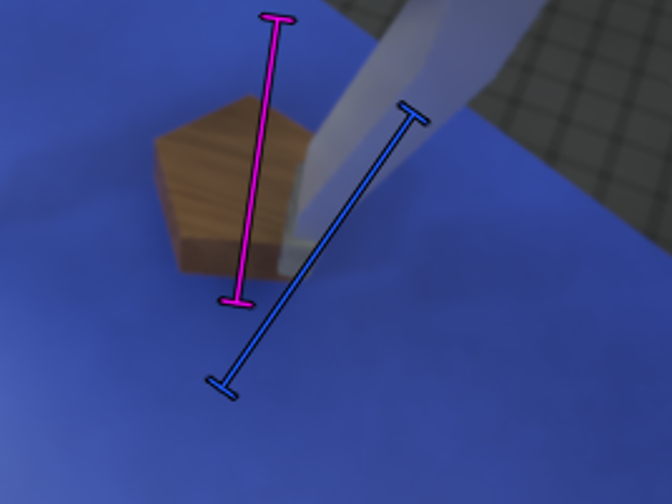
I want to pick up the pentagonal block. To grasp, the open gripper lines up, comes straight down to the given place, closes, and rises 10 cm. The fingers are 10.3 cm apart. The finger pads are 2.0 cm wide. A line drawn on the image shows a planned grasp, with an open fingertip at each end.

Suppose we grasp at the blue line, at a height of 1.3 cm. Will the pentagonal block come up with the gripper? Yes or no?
Yes
